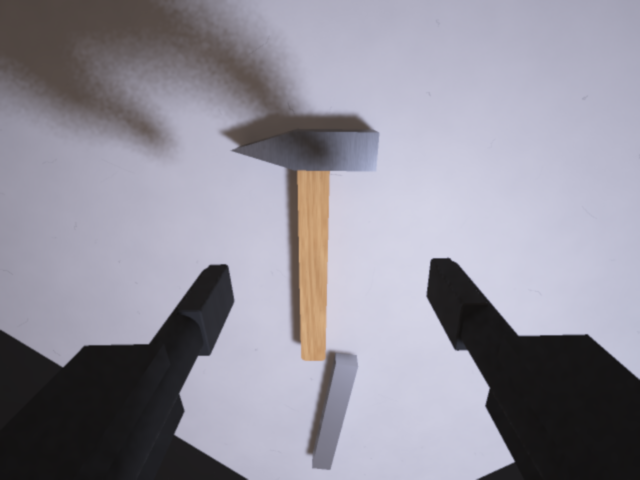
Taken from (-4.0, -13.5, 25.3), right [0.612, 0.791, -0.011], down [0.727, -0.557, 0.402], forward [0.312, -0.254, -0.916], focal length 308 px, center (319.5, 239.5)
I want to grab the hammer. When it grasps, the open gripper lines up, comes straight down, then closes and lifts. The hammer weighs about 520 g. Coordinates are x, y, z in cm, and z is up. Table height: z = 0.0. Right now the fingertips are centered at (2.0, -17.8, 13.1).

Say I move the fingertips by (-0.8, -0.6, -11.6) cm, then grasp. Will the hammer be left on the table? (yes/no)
no
